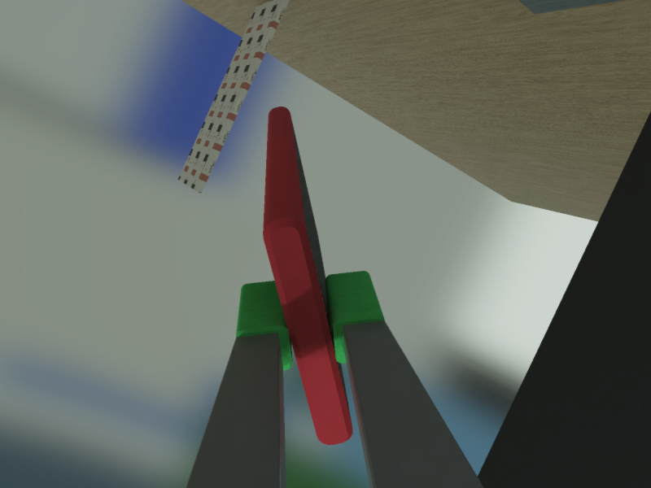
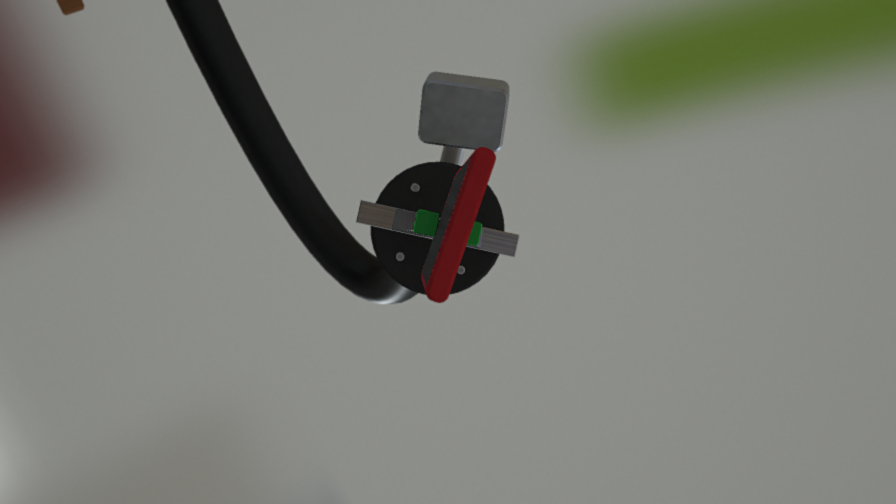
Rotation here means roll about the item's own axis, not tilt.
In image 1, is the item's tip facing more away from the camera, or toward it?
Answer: Away

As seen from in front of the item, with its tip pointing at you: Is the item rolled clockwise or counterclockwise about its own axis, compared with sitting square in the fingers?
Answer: Clockwise
